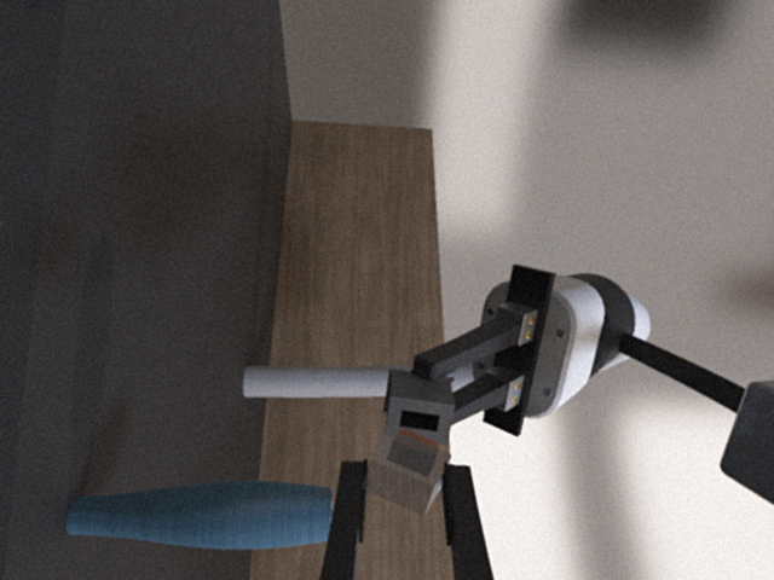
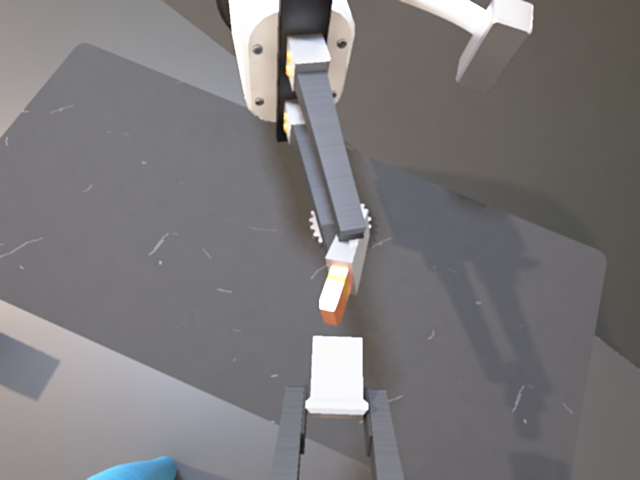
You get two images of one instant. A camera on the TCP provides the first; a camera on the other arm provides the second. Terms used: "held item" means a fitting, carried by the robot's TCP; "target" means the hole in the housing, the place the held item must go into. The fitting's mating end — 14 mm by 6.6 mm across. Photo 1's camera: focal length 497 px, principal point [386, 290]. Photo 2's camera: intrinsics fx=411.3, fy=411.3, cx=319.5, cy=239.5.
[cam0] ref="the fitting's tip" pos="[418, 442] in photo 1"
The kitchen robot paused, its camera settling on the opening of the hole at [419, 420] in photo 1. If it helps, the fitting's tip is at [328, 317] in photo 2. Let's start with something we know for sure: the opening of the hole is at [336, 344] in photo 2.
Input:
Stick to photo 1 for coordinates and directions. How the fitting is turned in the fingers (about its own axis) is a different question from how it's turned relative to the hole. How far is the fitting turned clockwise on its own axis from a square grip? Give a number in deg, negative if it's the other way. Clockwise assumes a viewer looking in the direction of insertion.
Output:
18

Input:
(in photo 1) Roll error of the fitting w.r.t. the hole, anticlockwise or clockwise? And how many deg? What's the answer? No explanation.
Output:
clockwise, 11 degrees

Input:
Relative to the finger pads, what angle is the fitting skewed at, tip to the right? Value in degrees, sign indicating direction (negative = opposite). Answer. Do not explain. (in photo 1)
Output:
10

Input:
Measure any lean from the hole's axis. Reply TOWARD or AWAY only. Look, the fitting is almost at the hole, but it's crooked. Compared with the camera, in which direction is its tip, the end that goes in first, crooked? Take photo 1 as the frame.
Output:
AWAY

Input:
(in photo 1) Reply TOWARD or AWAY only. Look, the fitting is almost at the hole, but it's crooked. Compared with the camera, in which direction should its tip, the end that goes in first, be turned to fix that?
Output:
TOWARD

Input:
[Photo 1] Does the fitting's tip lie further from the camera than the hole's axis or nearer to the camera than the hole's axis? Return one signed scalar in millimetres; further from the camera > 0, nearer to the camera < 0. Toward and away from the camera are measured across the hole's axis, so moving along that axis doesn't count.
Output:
2.9

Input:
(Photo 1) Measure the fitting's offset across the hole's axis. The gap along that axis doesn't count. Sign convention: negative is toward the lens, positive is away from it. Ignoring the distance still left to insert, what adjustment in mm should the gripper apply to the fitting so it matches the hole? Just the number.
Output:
-2.9

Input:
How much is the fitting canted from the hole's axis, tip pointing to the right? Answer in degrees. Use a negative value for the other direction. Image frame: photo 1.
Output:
7

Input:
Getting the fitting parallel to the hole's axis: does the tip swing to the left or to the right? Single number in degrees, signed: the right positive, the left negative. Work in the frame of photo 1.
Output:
-7
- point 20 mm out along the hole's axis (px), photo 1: [420, 449]
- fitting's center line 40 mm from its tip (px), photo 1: [402, 476]
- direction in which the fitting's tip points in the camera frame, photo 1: [0.17, 0.07, 0.98]
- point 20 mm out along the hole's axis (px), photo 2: [337, 292]
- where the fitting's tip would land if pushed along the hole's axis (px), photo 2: [328, 344]
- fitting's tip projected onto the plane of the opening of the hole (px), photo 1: [418, 428]

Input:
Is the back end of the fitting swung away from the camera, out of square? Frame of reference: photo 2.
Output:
Yes

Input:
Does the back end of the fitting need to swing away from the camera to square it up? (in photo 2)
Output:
No
